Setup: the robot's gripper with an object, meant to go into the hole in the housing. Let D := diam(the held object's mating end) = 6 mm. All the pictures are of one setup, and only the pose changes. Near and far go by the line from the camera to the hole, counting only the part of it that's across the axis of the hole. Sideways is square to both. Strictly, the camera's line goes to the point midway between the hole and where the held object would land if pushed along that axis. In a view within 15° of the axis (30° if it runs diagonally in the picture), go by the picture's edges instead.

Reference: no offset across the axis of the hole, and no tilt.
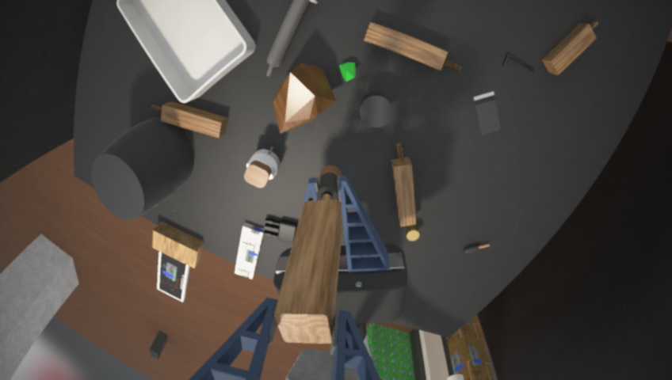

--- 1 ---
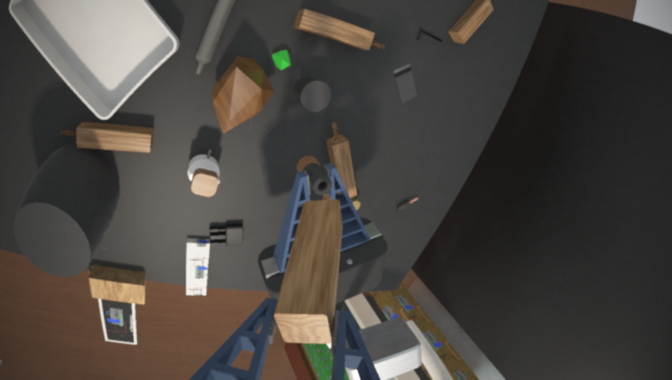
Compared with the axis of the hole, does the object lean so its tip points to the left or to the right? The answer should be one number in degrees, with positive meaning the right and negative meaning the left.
21.2

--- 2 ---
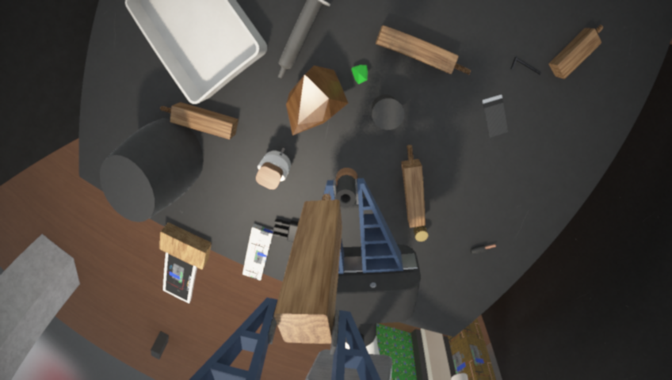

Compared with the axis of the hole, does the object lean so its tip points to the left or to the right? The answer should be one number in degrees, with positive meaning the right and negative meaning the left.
0.0

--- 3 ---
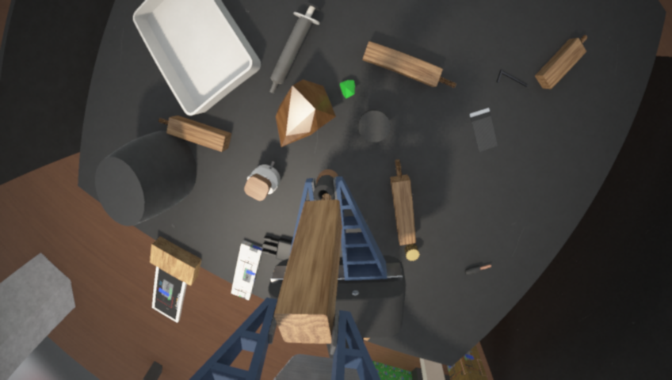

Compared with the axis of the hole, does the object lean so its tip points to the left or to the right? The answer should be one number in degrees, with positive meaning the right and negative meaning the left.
-3.2

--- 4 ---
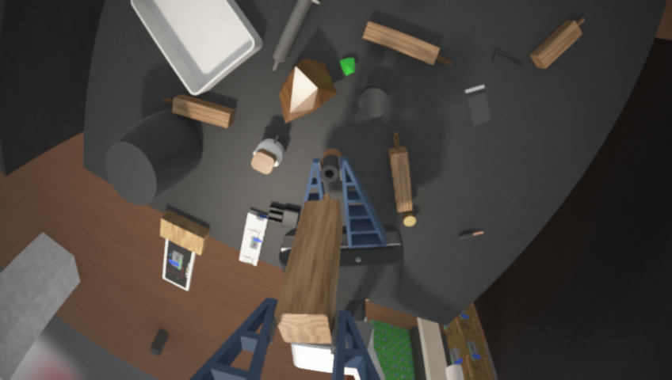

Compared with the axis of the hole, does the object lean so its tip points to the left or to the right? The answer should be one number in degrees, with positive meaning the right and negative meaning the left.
0.0

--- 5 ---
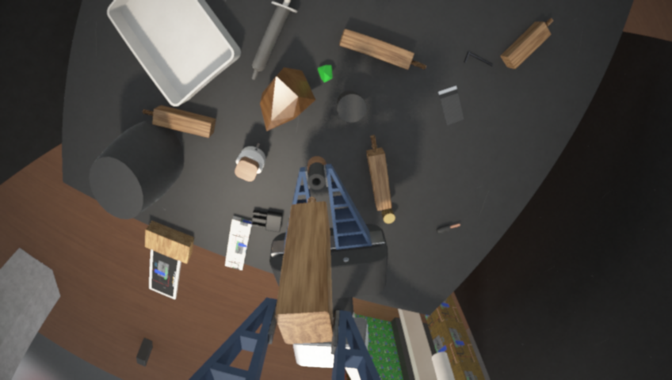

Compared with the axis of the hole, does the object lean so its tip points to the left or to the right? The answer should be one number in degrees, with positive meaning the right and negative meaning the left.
0.5

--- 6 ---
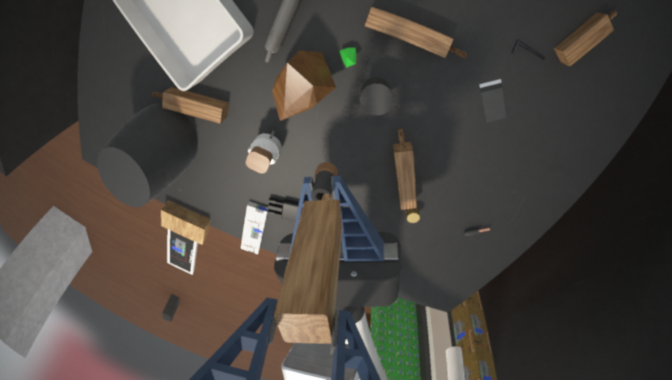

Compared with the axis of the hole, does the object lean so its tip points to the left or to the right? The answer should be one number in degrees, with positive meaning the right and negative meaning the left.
-0.6

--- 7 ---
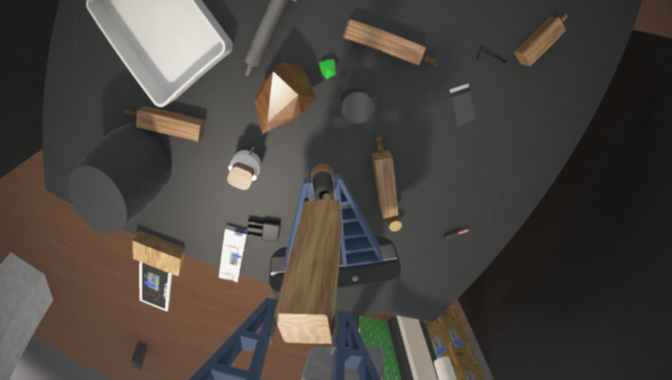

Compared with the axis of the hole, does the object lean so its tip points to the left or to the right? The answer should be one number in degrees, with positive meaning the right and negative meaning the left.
7.7
